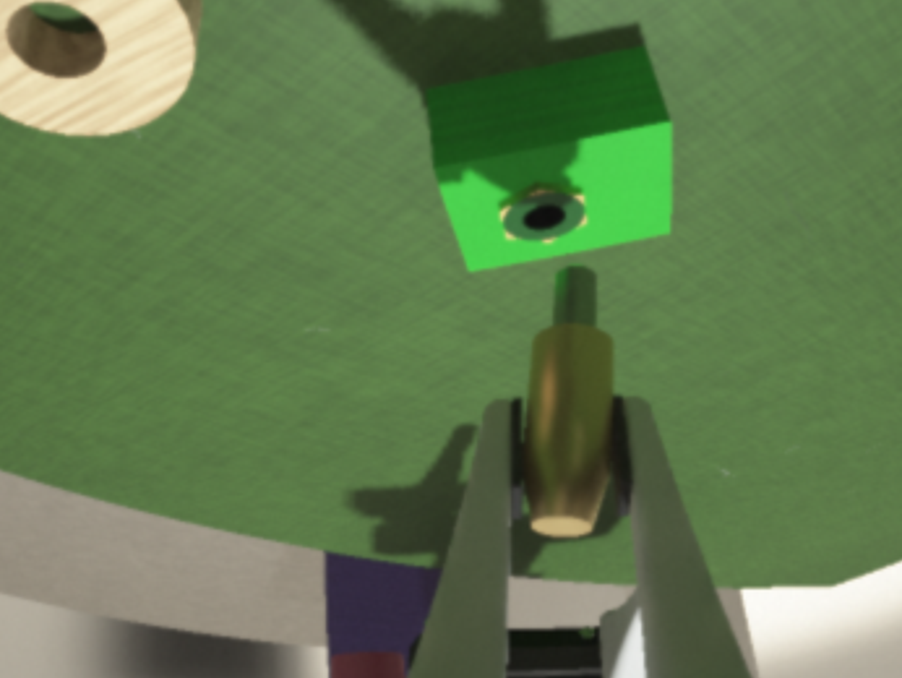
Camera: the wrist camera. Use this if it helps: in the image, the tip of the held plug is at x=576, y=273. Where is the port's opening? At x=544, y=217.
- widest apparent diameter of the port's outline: 44 px
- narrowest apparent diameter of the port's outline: 25 px
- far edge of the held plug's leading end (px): x=577, y=281
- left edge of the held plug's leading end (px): x=561, y=273
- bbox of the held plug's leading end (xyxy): [561, 264, 591, 281]
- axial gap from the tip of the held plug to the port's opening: 10.0 mm
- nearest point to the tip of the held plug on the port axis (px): x=555, y=279
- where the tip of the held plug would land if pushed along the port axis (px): x=564, y=211
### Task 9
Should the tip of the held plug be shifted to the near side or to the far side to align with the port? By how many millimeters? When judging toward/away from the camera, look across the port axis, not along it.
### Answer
far side, 0.7 mm
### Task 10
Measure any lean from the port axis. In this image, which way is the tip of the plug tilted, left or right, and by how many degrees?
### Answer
Right, 11 degrees
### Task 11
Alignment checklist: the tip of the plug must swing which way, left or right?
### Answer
left
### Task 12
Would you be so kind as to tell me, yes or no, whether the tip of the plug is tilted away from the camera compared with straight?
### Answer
Yes
